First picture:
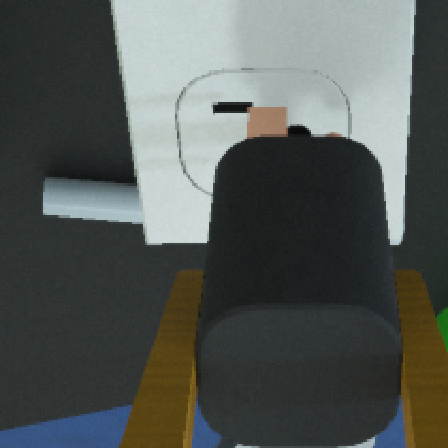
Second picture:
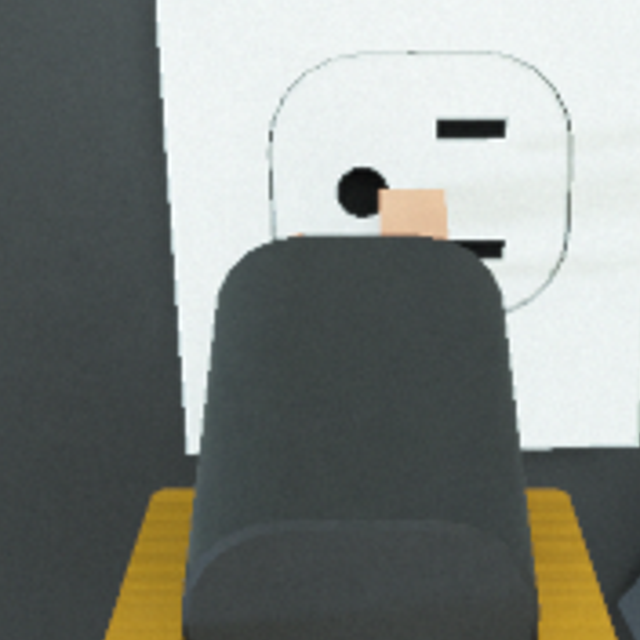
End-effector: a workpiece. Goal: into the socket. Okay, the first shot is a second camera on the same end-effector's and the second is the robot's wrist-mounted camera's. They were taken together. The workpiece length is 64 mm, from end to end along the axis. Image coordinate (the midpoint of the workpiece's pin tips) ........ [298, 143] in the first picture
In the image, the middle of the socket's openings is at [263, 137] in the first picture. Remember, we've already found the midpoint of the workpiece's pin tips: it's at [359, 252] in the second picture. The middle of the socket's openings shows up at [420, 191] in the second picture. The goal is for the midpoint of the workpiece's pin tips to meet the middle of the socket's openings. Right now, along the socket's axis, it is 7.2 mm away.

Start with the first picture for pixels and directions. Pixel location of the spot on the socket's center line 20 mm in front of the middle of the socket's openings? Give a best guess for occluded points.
[261, 208]
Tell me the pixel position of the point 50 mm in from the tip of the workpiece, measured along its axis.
[298, 317]
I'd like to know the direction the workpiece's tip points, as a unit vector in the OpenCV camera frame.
[0.00, -0.61, 0.79]
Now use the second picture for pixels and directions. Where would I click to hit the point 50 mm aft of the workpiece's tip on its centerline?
[360, 546]
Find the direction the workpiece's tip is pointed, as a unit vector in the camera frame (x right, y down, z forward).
[0.00, -0.61, 0.79]
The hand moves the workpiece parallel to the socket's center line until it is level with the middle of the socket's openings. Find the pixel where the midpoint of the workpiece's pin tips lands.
[359, 227]
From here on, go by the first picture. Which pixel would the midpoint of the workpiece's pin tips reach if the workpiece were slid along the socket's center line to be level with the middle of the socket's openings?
[298, 119]
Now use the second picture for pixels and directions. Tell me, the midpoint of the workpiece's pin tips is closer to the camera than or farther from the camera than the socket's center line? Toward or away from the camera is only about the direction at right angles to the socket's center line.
farther
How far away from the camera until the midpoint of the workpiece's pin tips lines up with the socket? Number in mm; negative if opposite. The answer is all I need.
-4
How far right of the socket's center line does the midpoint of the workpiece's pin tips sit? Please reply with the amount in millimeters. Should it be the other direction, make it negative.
-6
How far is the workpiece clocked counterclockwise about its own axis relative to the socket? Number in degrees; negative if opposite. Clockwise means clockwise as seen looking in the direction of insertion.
-1
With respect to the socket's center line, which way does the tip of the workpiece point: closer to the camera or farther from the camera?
closer
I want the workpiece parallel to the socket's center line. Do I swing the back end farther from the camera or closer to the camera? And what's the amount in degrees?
closer, 7°
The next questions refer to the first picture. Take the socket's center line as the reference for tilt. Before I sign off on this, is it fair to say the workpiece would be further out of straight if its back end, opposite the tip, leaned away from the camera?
No
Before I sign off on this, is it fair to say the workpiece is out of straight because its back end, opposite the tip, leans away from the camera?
No
